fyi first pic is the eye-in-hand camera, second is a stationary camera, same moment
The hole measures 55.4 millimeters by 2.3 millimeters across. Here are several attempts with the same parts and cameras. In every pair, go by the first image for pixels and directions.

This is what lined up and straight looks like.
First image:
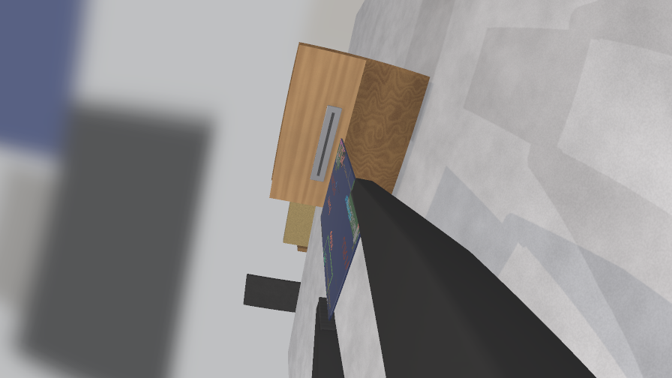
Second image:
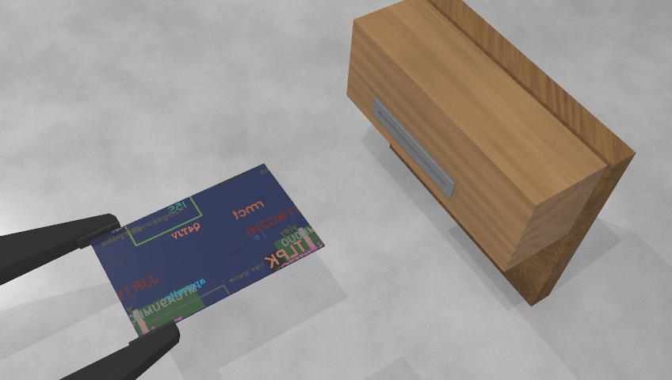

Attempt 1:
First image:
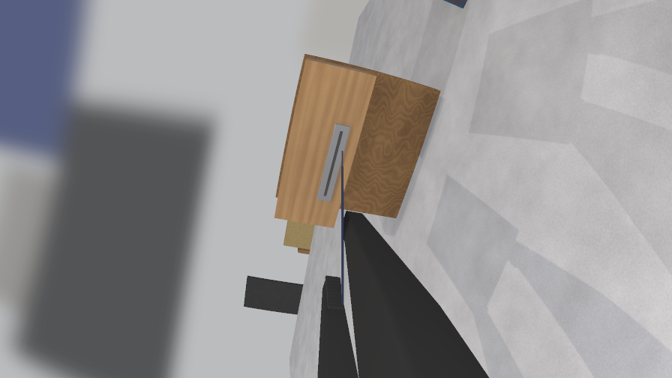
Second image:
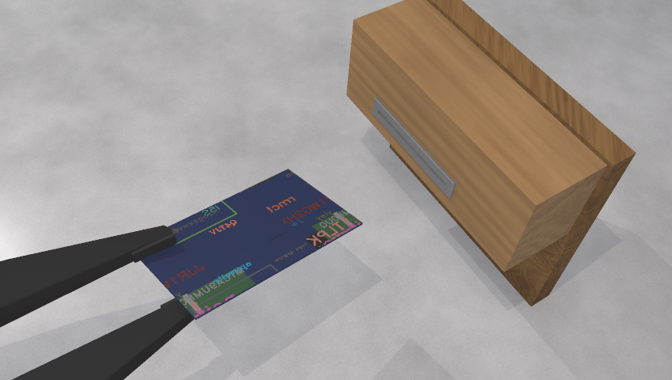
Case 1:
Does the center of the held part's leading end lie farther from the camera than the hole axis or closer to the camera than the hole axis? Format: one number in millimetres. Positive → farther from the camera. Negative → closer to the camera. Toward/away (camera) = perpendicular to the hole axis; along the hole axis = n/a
-1.2

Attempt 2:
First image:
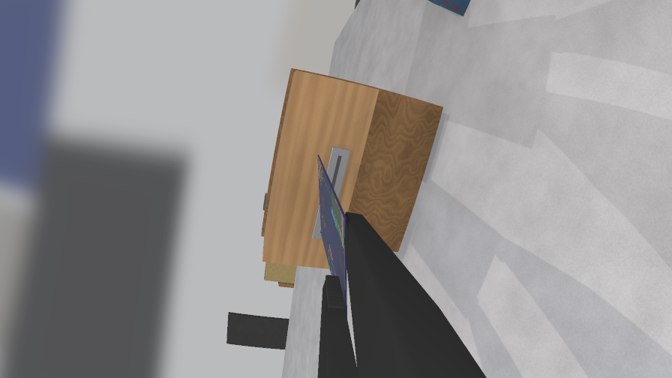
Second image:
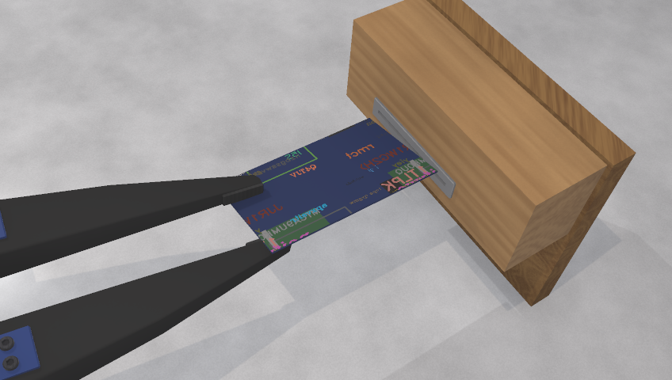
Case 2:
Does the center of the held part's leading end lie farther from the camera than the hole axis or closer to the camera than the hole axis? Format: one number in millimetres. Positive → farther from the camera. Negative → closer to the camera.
-5.5

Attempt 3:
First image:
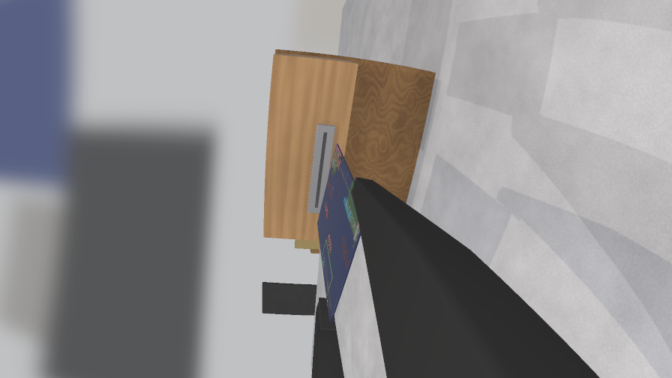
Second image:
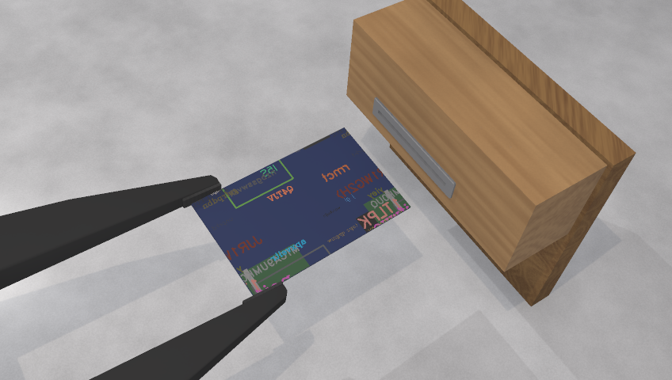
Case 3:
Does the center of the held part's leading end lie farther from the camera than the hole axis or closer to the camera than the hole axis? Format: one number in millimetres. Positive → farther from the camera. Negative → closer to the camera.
+0.8

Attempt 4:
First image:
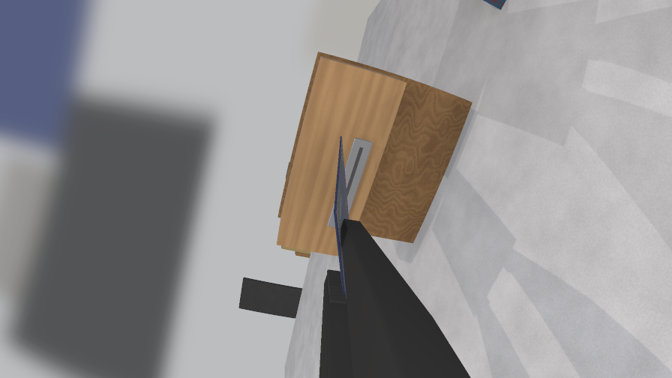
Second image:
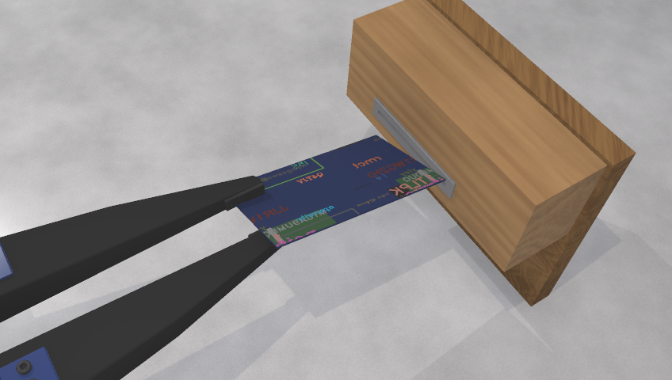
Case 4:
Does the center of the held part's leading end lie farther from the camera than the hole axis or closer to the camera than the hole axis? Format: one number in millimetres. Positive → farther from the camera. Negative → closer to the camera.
-10.0
